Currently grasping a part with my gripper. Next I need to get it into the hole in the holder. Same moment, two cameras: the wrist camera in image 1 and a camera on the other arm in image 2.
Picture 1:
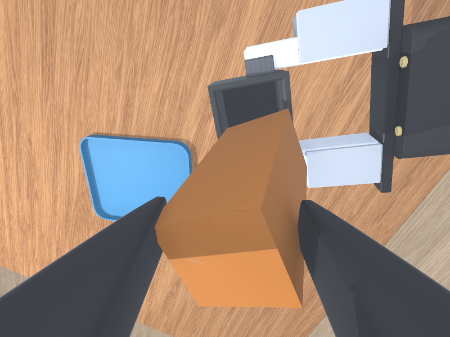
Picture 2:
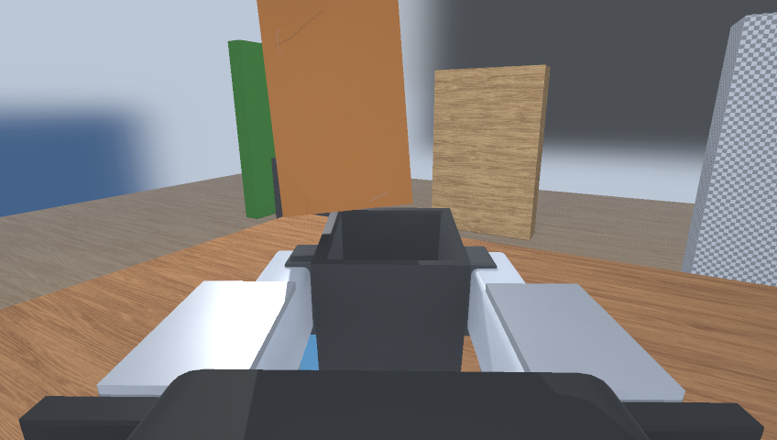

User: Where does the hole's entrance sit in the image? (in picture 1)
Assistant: (252, 119)
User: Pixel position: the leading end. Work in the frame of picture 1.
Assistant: (266, 147)
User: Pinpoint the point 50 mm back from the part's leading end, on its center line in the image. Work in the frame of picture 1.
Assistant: (247, 202)
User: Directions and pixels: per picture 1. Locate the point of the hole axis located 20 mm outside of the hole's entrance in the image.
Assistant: (254, 127)
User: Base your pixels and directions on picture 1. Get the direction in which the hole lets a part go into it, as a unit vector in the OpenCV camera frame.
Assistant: [0.07, -0.38, 0.92]
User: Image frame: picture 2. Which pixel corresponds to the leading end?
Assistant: (343, 204)
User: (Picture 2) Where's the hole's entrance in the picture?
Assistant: (390, 231)
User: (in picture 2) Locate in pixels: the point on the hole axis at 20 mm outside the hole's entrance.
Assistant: (391, 171)
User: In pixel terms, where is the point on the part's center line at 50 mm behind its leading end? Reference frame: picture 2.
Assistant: (326, 27)
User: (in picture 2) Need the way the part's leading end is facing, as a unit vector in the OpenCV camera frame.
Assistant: [0.08, 0.99, 0.15]
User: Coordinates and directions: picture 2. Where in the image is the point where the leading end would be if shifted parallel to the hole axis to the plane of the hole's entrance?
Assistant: (345, 238)
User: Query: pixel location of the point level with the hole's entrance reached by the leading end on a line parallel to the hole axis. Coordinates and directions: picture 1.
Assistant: (265, 141)
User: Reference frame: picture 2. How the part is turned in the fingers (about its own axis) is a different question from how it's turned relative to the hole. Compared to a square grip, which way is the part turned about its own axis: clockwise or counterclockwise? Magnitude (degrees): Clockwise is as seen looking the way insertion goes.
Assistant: Counterclockwise, 24°
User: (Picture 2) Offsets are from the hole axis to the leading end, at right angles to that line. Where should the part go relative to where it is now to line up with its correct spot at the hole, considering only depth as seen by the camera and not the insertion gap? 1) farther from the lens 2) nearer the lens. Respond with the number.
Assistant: 1
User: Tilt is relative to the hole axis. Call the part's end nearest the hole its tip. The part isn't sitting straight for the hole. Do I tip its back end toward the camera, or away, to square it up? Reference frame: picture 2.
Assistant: Toward
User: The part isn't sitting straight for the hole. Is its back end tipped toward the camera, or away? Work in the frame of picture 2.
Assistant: Away
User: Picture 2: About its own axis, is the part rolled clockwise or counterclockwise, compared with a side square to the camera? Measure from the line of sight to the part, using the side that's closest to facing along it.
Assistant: Counterclockwise
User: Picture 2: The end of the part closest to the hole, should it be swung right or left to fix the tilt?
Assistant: It should be swung left.
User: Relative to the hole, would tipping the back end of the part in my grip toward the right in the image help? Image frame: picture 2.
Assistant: Yes
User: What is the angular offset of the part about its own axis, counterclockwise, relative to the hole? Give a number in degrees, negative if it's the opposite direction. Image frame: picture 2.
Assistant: 12
